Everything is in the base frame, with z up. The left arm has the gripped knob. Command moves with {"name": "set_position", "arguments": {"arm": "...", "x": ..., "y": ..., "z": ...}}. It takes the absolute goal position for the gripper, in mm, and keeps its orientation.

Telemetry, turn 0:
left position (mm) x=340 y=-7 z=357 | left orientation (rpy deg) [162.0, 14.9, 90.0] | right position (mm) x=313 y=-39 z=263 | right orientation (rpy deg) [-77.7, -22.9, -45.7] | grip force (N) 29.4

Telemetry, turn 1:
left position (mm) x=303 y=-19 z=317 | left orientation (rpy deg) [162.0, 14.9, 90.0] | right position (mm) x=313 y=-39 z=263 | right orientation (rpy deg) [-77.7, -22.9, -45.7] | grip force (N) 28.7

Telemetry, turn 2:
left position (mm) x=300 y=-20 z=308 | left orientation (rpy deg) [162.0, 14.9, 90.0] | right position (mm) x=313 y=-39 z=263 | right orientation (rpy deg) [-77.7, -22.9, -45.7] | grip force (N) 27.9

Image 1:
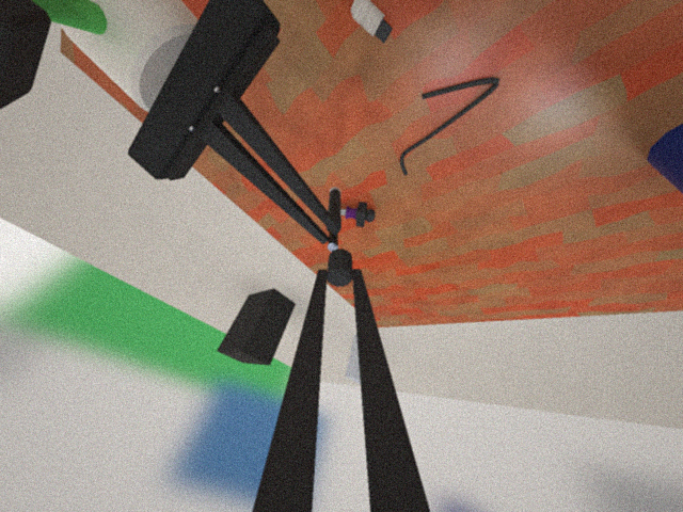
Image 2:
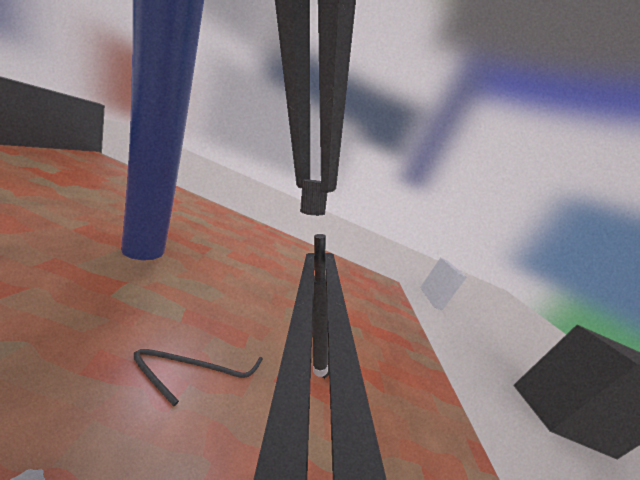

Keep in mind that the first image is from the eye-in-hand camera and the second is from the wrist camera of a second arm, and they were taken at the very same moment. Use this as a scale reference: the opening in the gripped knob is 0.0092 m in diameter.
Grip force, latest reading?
27.9 N
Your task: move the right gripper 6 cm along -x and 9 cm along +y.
{"name": "set_position", "arguments": {"arm": "right", "x": 253, "y": 51, "z": 263}}
